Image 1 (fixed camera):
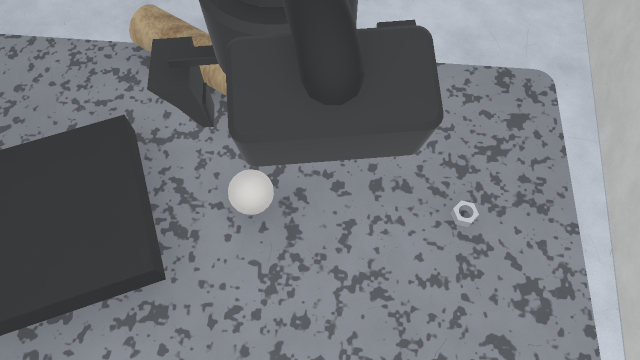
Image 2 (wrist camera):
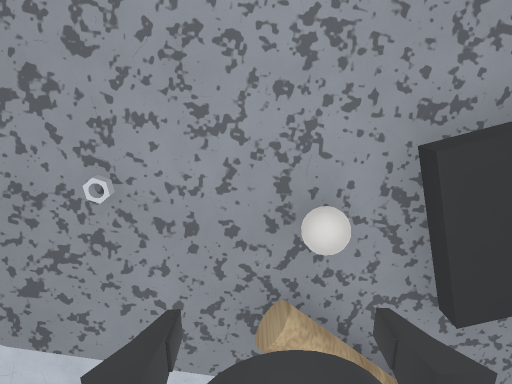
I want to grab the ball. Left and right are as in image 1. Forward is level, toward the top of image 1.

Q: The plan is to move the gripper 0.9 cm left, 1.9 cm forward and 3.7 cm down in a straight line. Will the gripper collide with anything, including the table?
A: No
